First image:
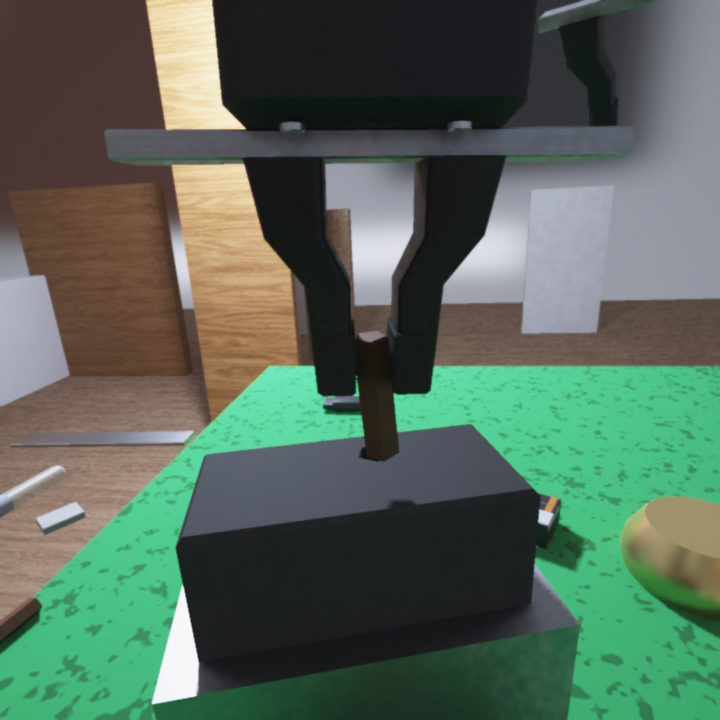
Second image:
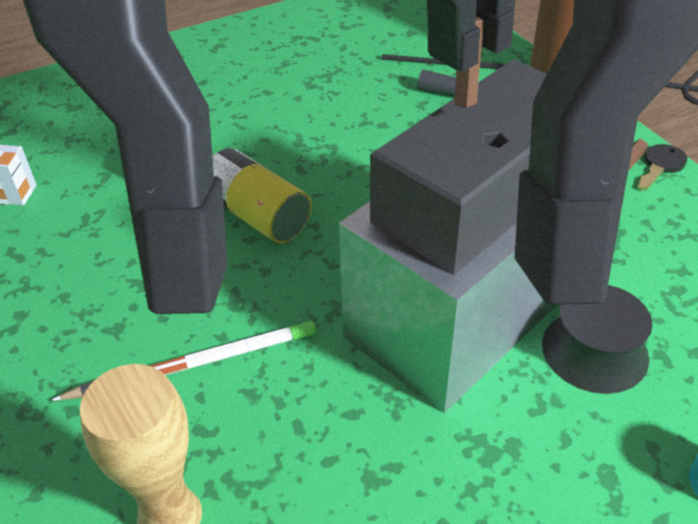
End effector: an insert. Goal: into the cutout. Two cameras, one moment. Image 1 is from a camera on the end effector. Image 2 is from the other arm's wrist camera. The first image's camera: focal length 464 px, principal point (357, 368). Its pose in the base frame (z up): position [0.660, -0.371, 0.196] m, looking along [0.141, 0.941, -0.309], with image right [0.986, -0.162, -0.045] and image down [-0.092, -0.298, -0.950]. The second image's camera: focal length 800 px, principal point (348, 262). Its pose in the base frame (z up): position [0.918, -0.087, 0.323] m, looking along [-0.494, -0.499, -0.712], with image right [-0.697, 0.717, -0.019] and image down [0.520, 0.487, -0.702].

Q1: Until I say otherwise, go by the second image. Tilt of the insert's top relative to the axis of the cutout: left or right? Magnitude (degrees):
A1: 2 degrees left
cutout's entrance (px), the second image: (495, 139)
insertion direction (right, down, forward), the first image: [0.04, 0.95, 0.31]
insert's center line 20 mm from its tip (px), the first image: (375, 392)
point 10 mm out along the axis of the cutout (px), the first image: (373, 425)
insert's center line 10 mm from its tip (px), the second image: (466, 81)
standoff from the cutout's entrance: 9 mm
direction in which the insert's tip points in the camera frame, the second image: [0.02, 0.79, 0.62]
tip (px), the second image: (464, 103)
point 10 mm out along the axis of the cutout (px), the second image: (497, 119)
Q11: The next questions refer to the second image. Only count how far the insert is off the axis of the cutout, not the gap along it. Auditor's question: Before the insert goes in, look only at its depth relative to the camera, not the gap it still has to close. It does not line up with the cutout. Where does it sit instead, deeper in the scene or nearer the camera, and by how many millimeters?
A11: Deeper in the scene, 10 mm
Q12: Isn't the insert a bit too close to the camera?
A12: No
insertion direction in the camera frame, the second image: [0.02, 0.70, 0.71]
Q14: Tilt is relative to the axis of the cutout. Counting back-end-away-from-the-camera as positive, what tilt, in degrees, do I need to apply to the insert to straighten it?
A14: -7 degrees
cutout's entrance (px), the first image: (374, 452)
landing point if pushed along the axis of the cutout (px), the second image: (462, 121)
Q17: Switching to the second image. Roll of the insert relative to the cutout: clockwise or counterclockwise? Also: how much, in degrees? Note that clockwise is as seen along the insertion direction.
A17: 7 degrees clockwise
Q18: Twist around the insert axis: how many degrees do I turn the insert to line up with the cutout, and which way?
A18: 7°, counterclockwise
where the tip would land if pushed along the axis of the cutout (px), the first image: (383, 480)
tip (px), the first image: (382, 453)
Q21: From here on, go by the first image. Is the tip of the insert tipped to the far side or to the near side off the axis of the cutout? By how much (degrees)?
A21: 6 degrees to the far side
